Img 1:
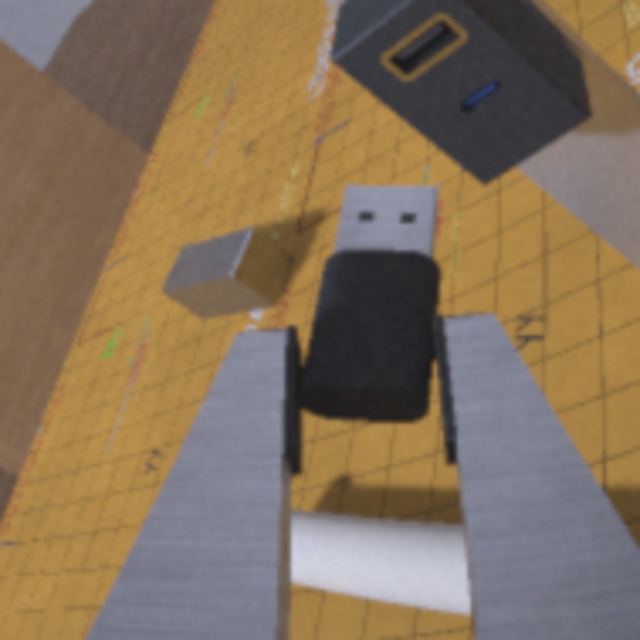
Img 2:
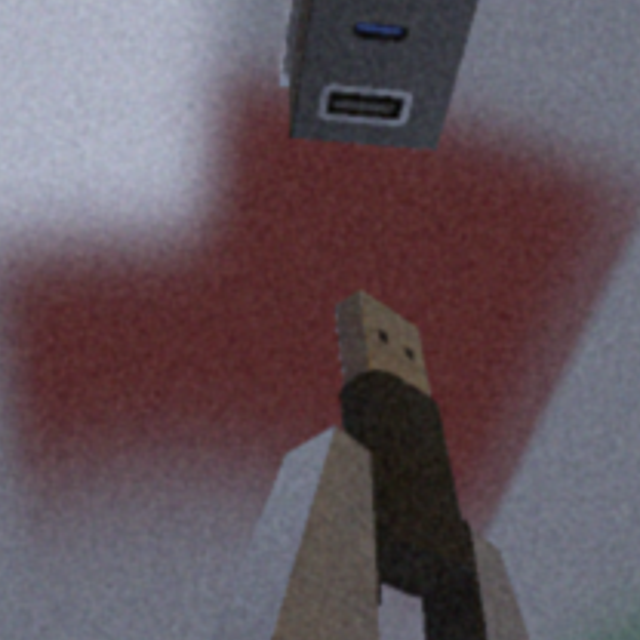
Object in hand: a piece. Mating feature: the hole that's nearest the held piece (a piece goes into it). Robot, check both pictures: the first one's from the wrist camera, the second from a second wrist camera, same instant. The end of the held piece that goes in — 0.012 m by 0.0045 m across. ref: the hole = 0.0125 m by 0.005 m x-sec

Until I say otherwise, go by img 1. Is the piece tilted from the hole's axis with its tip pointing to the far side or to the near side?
Near side
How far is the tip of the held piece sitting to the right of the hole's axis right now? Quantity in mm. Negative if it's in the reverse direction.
-3
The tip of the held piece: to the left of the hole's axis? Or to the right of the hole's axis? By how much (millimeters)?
Left, 3 mm
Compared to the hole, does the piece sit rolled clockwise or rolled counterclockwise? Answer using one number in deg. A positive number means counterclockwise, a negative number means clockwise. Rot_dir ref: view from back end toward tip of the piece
-40
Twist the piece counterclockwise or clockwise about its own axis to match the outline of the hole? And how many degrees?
Counterclockwise, 40 degrees
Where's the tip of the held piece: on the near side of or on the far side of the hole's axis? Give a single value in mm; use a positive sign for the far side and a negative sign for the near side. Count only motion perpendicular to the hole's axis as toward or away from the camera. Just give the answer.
-3
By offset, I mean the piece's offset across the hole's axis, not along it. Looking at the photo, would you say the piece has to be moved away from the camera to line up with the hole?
Yes
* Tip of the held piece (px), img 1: (392, 196)
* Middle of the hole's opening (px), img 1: (423, 48)
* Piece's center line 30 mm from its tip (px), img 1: (365, 391)
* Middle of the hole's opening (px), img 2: (365, 105)
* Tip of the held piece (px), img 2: (376, 316)
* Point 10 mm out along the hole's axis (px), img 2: (369, 146)
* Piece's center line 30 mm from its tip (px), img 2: (413, 553)
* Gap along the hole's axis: 38 mm
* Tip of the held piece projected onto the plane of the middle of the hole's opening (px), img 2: (359, 128)
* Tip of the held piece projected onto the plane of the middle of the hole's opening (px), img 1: (404, 30)
